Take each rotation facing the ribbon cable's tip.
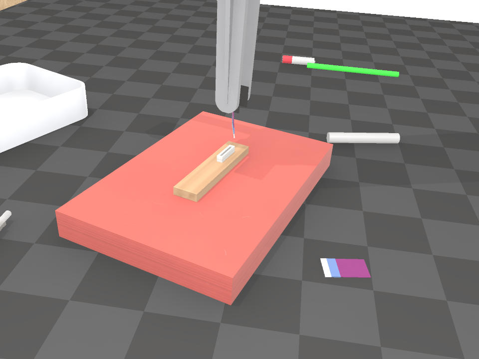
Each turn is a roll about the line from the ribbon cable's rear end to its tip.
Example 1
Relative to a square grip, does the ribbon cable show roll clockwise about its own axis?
Yes
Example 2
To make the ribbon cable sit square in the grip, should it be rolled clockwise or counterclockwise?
Counterclockwise
